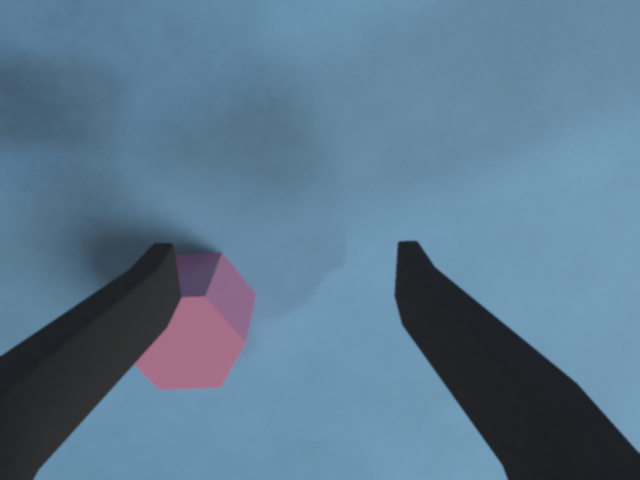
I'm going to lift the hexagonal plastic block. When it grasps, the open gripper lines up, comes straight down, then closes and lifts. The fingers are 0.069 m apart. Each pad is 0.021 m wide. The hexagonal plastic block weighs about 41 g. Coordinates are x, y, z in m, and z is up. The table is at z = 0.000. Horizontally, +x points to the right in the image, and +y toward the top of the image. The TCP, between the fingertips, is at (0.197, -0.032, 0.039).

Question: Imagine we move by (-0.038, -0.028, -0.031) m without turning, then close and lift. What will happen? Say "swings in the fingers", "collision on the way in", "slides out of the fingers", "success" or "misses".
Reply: success

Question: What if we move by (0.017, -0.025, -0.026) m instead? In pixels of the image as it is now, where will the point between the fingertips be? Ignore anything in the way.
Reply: (336, 295)

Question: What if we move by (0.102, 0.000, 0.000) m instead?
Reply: (609, 270)
